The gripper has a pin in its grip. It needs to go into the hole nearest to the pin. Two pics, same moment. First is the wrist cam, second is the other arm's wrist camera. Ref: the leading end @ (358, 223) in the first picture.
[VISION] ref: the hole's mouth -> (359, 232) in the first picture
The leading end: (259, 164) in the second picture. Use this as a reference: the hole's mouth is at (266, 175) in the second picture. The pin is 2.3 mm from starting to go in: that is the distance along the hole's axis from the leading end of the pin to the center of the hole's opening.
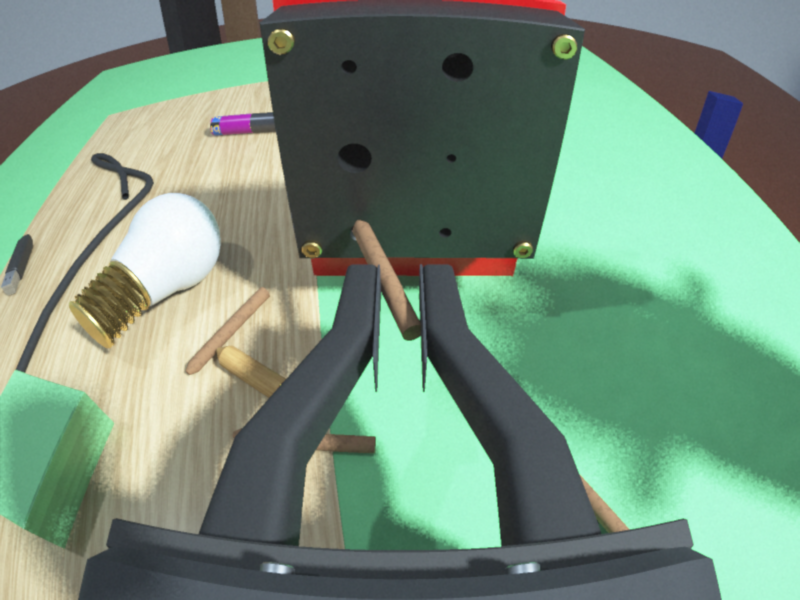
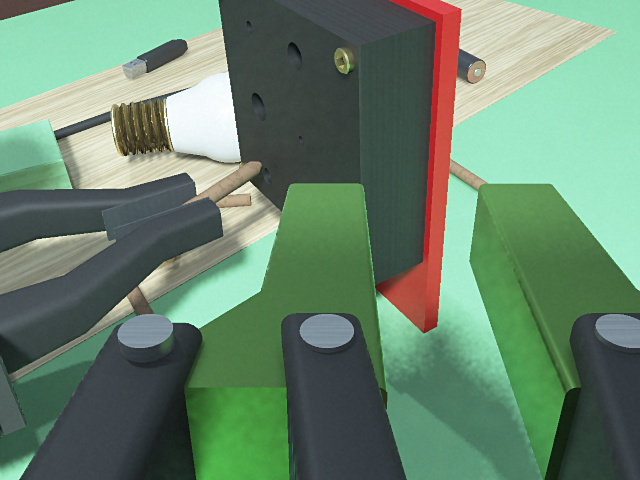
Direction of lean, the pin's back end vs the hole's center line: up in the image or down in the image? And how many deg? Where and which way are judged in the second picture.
10° down
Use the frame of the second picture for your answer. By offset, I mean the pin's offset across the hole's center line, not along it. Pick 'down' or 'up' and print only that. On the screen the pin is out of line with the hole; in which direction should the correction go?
down
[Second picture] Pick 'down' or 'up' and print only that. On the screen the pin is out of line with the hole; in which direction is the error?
up
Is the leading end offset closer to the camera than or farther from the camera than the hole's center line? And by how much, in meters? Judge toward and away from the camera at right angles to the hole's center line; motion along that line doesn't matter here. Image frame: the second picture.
0.0033 m closer
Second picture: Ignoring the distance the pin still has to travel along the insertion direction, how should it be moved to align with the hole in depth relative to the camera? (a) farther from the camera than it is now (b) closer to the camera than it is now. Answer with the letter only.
a
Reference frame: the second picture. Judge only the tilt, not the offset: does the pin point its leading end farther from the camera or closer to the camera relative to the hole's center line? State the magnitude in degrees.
17° farther
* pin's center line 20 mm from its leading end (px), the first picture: (377, 262)
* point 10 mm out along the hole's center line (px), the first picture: (357, 252)
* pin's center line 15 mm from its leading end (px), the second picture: (231, 183)
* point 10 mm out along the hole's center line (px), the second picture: (242, 185)
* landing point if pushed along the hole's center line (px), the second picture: (265, 162)
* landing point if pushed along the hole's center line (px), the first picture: (358, 219)
